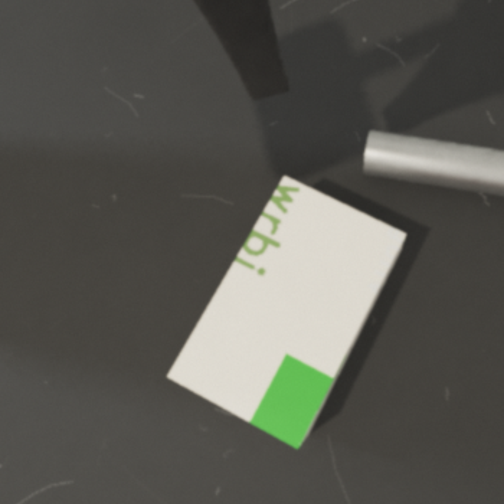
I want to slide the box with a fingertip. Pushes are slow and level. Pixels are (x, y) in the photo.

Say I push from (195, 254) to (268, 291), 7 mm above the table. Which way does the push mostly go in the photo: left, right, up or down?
right

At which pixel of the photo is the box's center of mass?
(296, 306)

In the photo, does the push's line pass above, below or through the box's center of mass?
Through it

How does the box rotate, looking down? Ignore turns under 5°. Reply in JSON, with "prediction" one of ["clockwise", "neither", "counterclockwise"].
{"prediction": "neither"}
